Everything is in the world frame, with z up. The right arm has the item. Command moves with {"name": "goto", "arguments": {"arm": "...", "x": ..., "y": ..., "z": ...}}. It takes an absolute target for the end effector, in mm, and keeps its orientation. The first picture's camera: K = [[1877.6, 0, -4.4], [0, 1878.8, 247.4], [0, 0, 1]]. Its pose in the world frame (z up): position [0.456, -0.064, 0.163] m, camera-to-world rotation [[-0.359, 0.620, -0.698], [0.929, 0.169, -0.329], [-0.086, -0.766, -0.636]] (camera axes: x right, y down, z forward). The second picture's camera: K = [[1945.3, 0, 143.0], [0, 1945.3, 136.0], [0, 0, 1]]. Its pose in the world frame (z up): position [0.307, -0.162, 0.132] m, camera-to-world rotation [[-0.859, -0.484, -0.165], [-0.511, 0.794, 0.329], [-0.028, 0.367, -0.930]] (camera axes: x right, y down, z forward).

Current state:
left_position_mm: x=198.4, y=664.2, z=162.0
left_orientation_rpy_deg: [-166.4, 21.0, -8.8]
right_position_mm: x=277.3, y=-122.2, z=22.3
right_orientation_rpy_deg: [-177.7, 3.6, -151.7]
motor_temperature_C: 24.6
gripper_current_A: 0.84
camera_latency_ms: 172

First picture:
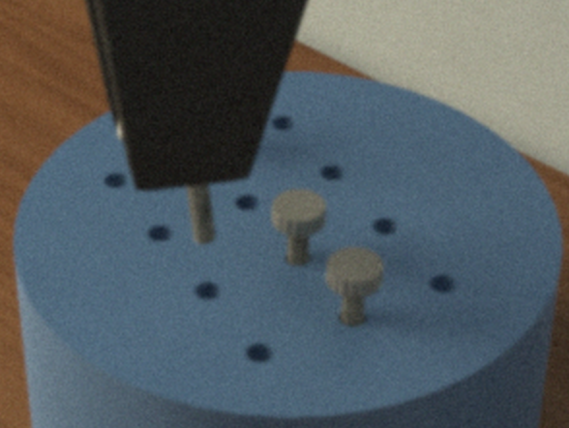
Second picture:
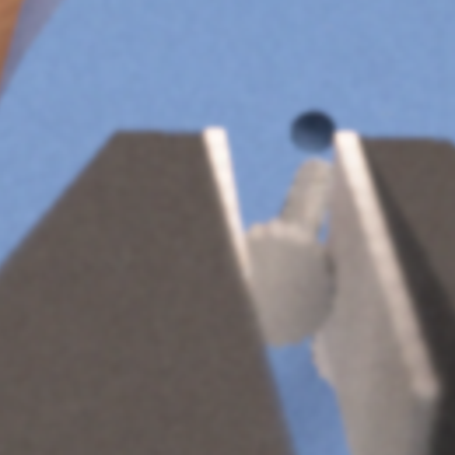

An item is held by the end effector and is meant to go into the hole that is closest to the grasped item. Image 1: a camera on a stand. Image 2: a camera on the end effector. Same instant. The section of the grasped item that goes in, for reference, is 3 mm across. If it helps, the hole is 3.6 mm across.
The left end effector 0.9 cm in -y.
{"name": "goto", "arguments": {"arm": "left", "x": 198.4, "y": 655.2, "z": 162.0}}
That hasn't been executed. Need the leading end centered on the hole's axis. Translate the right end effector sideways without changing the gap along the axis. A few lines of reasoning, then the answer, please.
Now at x=277.3, y=-122.2, z=22.3
Move by x=-0.5, y=0.2, z=0.0
x: 277.3 - 0.5 = 276.8
y: -122.2 + 0.2 = -122.0
z: 22.3 + 0.0 = 22.3
Answer: {"name": "goto", "arguments": {"arm": "right", "x": 276.8, "y": -122.0, "z": 22.3}}
